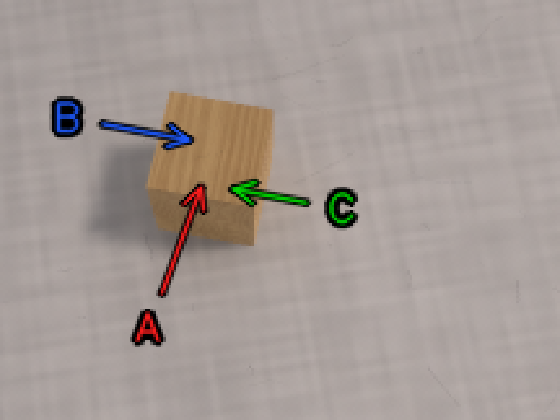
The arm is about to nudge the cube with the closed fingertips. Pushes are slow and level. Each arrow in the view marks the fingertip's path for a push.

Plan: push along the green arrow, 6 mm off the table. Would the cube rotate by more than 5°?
No

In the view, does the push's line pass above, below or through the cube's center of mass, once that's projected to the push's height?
Through it

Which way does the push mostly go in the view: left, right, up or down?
left
